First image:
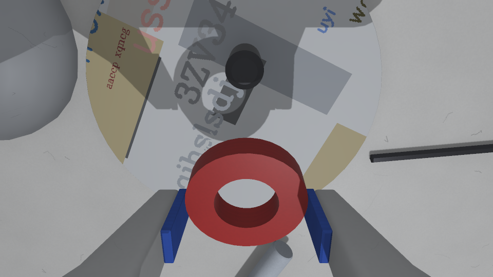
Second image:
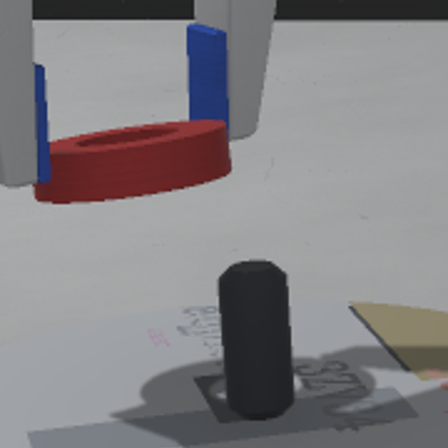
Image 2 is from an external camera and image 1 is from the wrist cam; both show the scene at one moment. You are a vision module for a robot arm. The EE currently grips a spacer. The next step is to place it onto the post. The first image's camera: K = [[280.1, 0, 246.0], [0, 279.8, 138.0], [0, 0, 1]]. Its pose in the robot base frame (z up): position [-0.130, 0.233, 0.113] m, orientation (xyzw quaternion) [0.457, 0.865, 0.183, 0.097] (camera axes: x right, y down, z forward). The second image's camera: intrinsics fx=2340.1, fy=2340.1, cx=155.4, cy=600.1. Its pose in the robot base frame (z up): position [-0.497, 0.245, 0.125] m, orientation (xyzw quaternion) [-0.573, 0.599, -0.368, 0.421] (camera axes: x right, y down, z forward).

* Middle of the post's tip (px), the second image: [251, 266]

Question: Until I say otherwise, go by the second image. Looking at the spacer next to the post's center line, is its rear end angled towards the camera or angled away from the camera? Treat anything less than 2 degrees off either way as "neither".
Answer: Away

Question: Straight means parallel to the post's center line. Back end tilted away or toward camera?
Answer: away
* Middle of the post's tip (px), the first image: [244, 71]
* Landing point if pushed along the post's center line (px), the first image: [246, 170]
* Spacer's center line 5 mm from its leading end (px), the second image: [129, 156]

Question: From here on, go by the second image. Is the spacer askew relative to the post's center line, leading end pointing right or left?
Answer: Right

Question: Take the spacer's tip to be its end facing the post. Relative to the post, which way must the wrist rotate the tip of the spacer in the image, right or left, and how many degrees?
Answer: Left, 3 degrees

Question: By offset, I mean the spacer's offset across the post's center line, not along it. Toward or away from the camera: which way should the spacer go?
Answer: Toward the camera

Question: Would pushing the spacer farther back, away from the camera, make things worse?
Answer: Yes
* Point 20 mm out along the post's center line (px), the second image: [243, 145]
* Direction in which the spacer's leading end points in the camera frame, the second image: [0.14, 0.95, 0.29]
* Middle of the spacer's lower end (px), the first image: [246, 185]

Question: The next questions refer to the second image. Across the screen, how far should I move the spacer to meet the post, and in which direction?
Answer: 18.9 mm to the right

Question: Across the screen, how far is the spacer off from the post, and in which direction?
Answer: 18.9 mm to the left
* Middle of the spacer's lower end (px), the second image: [133, 185]
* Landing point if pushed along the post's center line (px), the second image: [137, 236]
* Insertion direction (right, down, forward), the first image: [0.00, -0.41, 0.91]
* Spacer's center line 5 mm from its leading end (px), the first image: [246, 196]

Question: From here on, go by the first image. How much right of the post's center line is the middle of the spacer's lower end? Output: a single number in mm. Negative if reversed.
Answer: 1.0

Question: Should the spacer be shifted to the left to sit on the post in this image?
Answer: Yes
